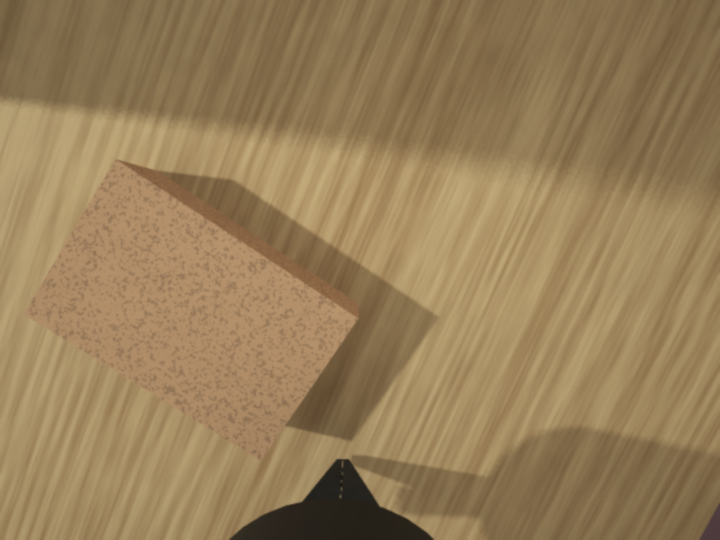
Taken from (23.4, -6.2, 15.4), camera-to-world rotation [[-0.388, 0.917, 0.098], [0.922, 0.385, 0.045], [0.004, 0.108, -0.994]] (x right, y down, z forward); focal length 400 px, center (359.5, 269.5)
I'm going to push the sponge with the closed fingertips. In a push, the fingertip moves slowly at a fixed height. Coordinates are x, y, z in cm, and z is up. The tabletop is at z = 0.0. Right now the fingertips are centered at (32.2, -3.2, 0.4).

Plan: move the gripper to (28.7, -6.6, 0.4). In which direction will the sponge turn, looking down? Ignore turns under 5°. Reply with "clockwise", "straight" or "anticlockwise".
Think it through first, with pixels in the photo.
The push goes from (342, 463) to (297, 349).
In the photo, it goes mostly up.
The center of mass is at (206, 308). Projected to the push's height, it's at (214, 303).
The push's line passes right of the center of mass.
Pushing up, right of the center of mass, turns it counterclockwise.
Answer: anticlockwise

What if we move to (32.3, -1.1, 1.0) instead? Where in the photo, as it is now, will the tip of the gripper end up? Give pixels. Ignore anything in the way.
(392, 493)
